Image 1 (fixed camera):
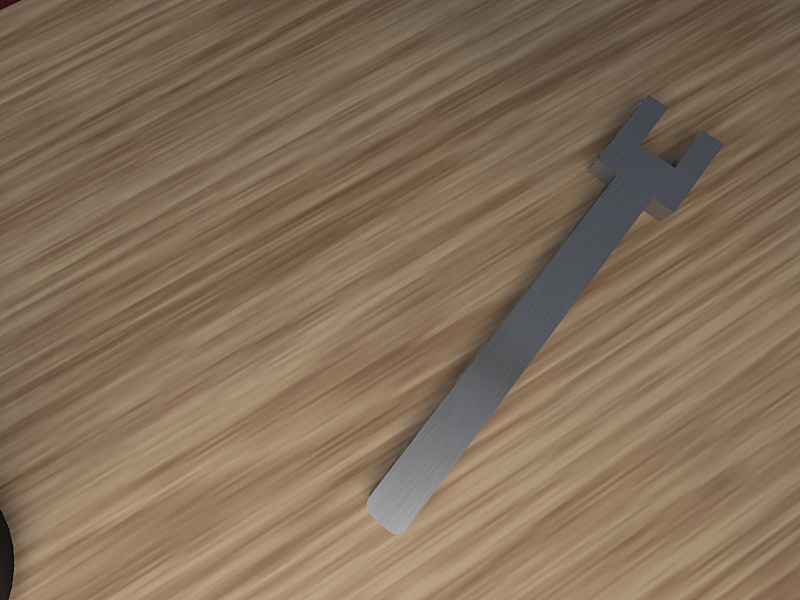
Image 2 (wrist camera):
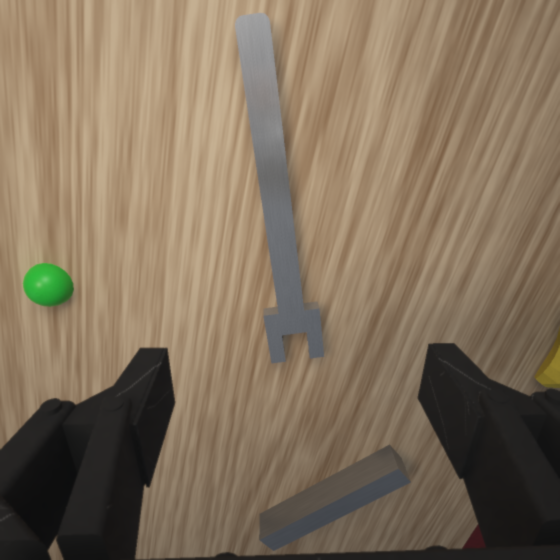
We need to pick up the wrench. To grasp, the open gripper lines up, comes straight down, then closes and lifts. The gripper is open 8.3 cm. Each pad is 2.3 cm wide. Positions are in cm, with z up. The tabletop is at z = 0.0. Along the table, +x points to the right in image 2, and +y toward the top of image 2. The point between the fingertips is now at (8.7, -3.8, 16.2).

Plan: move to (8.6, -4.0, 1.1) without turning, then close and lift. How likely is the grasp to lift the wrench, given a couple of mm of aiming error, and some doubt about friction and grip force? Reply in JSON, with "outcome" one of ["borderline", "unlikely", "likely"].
{"outcome": "borderline"}

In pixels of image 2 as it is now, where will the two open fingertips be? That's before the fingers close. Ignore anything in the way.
(220, 237) and (339, 236)

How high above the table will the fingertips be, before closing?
1.1 cm
